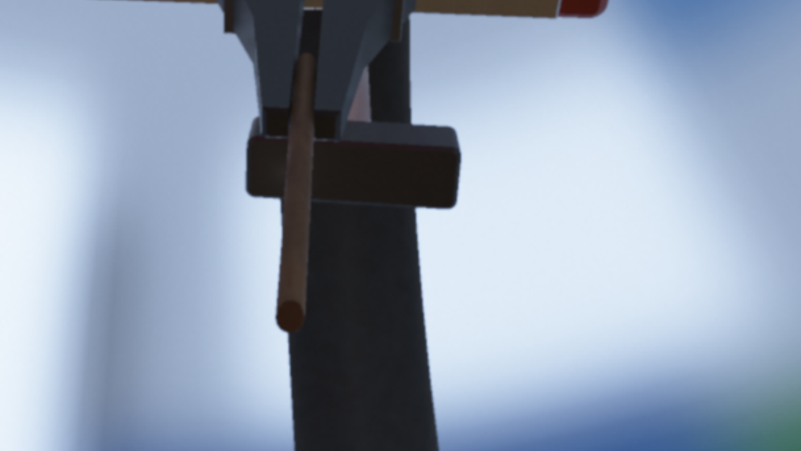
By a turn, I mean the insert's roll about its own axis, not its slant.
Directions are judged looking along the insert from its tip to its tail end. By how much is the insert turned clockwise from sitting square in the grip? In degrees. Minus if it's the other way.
5
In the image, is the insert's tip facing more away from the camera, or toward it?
Toward
